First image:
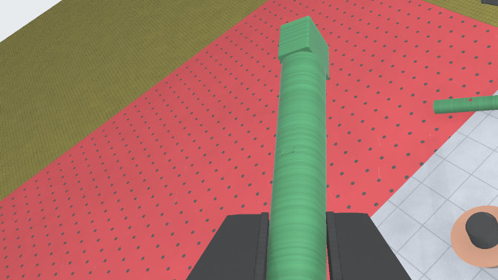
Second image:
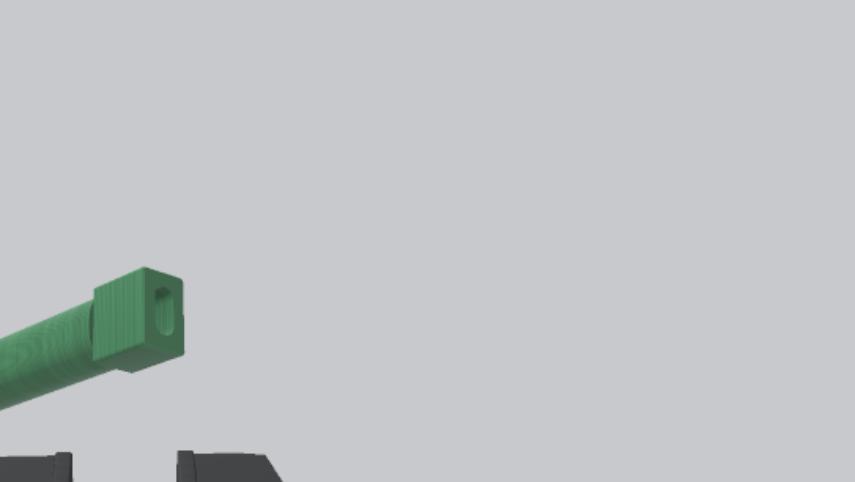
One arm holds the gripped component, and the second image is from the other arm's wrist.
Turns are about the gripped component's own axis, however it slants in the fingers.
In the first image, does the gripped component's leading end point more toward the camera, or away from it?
Away
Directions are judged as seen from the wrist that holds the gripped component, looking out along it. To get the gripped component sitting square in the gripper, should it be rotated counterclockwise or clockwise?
Clockwise
